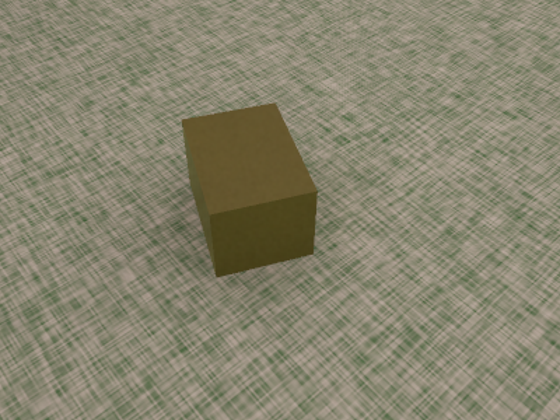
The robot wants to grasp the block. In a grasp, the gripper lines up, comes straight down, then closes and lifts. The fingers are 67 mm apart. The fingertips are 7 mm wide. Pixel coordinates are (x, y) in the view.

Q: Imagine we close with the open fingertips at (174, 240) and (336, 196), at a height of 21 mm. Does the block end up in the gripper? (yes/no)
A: yes
